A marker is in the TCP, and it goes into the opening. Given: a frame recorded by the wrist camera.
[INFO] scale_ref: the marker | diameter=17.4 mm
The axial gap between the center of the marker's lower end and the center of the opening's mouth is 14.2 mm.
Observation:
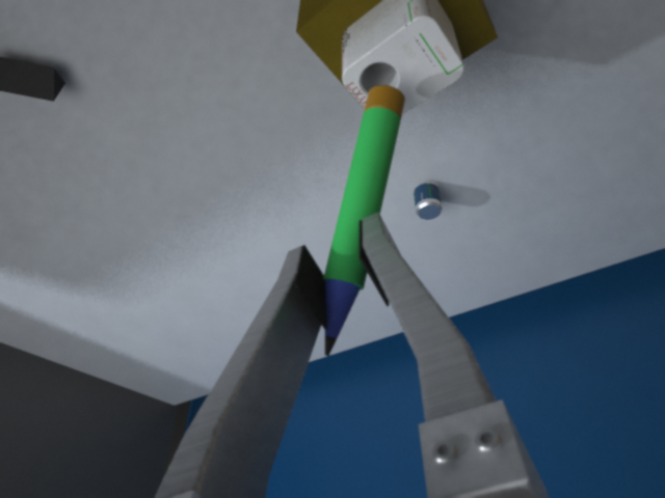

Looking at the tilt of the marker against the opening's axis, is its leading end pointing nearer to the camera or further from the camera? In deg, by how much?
nearer, 22 degrees

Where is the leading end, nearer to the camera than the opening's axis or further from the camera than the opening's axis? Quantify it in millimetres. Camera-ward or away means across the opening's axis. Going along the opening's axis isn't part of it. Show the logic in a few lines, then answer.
Leading end at [387, 95], opening at [379, 80]
Gap along the axis ≈ 14.2 mm
Pushed straight in, it lands at [385, 78]
Its miss has a component of 2.0 px nearer to the camera
Scale that way ≈ 1.86 px/mm
Offset = 2.0 / 1.86 = 1.1 mm
Answer: nearer, 1.1 mm

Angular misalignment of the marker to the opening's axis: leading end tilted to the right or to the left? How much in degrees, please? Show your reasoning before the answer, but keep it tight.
Leading end at [387, 95]
50 mm back along its center line: [364, 194]
If it were straight, that would be at [393, 168]
The difference has a component of 32.9 px to the left
At about 2.42 px/mm, that's 32.9 / 2.42 = 13.6 mm
Its rear end leans asin(13.6 / 50) = 16° that way, so its leading end points to the right
Answer: right, 16 degrees

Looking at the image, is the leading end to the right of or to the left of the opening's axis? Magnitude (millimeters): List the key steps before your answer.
Leading end at [387, 95], opening at [379, 80]
Gap along the axis ≈ 14.2 mm
Pushed straight in, it lands at [385, 78]
Its miss has a component of 6.2 px to the right
Scale that way ≈ 2.1 px/mm
Offset = 6.2 / 2.1 = 3.0 mm
Answer: right, 3.0 mm
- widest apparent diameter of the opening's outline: 37 px
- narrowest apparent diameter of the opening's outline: 33 px
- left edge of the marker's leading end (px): [370, 93]
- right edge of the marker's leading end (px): [403, 97]
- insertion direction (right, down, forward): [0.02, -0.79, 0.62]
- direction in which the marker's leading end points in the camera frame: [0.23, -0.94, 0.24]
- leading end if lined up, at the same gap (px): [380, 98]
